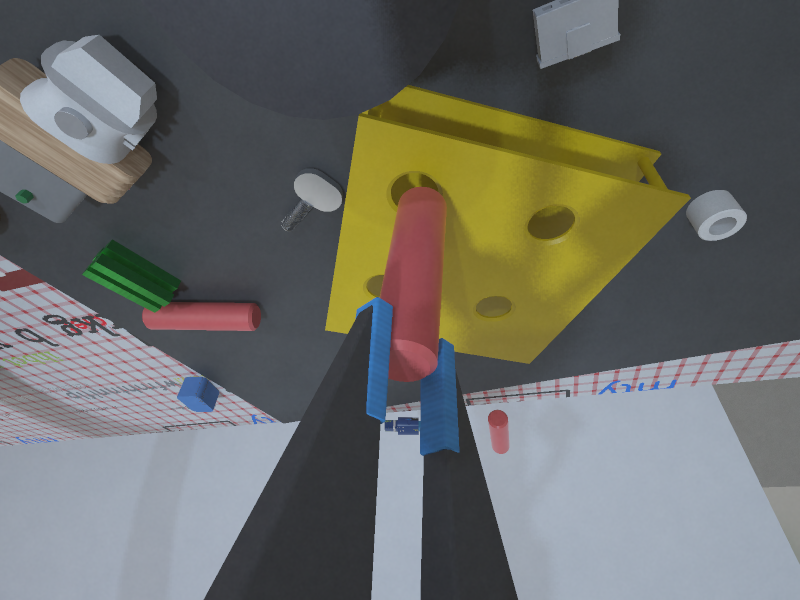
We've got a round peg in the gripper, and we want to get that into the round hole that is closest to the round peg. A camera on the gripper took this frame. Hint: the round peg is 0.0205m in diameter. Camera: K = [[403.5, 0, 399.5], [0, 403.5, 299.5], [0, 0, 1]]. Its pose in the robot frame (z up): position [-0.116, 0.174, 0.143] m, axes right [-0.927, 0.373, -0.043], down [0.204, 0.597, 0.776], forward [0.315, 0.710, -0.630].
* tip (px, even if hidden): (422, 205)
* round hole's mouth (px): (414, 195)
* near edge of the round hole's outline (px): (414, 174)
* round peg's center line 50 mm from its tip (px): (411, 290)
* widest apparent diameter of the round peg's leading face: 39 px
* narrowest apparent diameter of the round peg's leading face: 33 px
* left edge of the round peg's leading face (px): (403, 204)
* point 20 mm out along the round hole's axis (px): (413, 226)
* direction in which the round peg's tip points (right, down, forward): [0.11, -0.73, 0.67]
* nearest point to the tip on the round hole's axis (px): (414, 204)
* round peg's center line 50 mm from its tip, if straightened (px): (421, 296)
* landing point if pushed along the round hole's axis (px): (422, 196)

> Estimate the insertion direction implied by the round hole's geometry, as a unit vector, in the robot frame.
[0.00, 0.00, -1.00]

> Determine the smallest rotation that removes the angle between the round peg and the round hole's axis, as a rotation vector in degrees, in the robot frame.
[-5, -2, 0]

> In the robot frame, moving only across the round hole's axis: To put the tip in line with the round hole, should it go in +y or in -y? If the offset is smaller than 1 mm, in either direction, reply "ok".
-y

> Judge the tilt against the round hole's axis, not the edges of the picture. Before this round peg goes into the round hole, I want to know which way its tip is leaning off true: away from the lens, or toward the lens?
Away from the lens

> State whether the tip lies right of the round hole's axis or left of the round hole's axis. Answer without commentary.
right

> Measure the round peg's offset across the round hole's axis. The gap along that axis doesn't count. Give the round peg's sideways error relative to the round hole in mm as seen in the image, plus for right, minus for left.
+4 mm

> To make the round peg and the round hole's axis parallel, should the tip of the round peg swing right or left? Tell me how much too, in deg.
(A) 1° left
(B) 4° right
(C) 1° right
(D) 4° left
D

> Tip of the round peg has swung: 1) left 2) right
2

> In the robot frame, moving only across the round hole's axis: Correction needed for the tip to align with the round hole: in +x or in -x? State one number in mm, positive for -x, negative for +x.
-3
